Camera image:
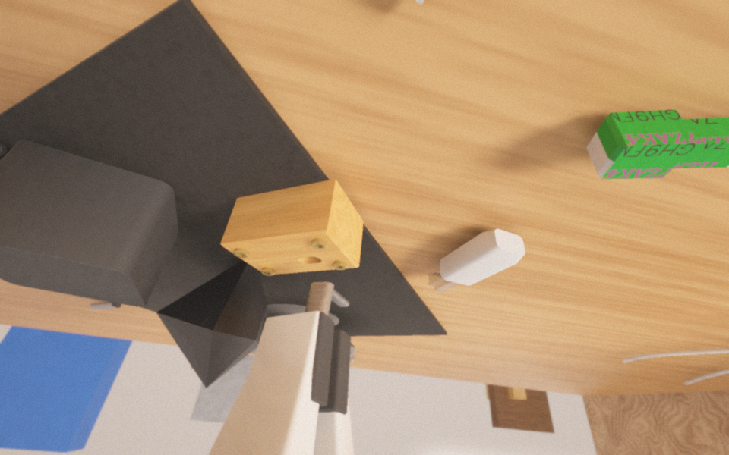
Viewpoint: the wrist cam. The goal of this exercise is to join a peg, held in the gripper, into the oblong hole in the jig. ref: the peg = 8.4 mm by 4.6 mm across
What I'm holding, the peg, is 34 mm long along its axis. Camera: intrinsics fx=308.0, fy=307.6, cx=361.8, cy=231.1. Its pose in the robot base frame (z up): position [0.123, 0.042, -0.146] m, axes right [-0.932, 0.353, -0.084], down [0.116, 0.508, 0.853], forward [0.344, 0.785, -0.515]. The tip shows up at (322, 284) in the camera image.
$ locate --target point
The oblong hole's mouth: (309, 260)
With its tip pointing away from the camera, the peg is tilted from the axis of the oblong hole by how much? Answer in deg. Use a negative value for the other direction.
2

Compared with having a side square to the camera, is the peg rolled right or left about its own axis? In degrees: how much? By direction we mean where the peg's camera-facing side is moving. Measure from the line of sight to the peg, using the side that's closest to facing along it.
Left, 32°

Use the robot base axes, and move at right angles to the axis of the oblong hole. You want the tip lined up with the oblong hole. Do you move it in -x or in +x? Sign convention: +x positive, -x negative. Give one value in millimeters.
7.1

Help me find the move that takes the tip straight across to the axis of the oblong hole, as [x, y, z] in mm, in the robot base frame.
[7.1, -0.2, 0.0]

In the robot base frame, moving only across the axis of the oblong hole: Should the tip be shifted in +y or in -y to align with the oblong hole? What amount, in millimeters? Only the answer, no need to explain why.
-y, 0.2 mm

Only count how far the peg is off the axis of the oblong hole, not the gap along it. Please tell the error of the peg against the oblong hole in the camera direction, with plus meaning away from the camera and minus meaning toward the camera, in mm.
-3.6 mm

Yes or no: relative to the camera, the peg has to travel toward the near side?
No

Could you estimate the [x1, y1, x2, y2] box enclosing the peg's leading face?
[311, 281, 334, 287]

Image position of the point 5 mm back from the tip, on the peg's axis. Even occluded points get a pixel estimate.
(319, 298)

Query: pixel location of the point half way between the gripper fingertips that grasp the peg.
(309, 328)

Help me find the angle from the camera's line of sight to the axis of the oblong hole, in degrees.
66°

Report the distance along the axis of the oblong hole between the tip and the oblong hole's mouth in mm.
10.1 mm

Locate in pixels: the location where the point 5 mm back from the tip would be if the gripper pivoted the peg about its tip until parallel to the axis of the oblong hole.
(320, 298)

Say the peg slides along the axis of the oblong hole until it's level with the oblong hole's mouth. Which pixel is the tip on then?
(326, 259)

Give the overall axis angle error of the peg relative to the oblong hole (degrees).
4°
